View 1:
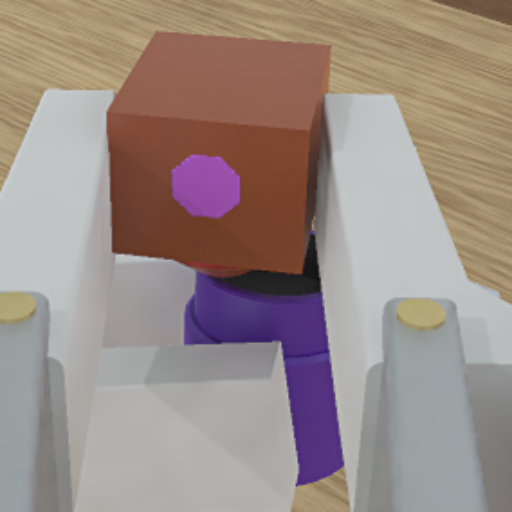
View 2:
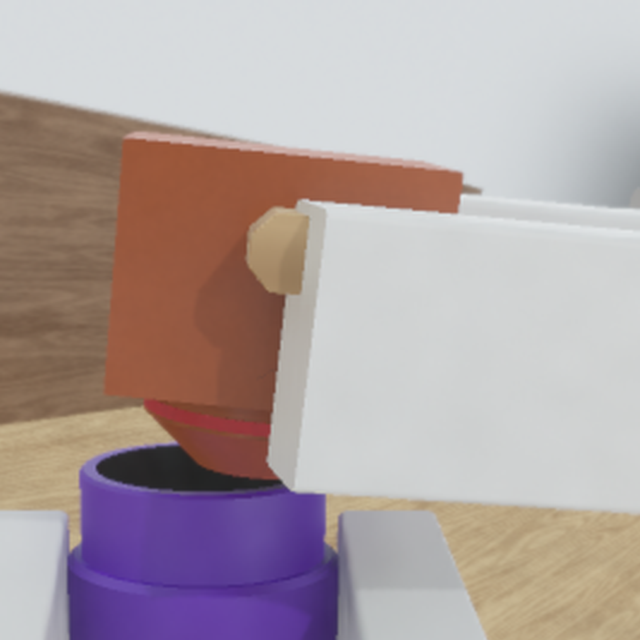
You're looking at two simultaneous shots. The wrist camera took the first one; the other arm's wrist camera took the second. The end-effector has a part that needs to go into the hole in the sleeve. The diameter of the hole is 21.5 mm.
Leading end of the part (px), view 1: (222, 257)
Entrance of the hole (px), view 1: (279, 260)
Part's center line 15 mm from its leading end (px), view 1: (224, 165)
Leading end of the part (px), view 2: (251, 465)
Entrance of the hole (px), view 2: (203, 466)
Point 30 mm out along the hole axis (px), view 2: (203, 150)
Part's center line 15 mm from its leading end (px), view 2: (269, 304)
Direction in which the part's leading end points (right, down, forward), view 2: [-0.10, 0.94, 0.33]
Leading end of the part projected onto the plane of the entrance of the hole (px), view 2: (251, 484)
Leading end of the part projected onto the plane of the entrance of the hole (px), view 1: (222, 268)
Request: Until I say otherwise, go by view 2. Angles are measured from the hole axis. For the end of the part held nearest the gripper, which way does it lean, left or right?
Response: right
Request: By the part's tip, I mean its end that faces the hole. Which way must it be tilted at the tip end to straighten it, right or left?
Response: right
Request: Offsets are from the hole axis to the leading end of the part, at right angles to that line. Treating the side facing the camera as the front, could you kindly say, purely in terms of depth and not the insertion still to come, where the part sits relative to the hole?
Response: In front of it
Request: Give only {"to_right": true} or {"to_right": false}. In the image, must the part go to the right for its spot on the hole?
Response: {"to_right": false}
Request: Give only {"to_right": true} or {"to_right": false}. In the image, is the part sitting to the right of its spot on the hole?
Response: {"to_right": true}
